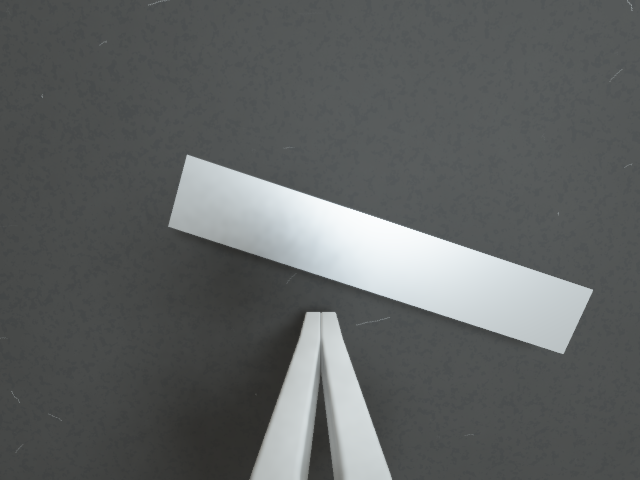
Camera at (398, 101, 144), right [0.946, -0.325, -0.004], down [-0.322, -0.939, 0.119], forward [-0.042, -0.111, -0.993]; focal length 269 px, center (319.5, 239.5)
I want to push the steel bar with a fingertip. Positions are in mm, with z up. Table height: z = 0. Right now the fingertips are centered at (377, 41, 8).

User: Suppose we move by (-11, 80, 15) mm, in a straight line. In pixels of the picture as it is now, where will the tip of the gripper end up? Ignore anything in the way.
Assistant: (238, 189)

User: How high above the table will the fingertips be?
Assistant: 23 mm

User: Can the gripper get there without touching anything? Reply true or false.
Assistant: false

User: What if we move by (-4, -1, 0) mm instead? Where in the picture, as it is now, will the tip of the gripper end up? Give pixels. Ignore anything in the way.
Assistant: (314, 333)

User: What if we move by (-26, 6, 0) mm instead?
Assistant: (270, 333)
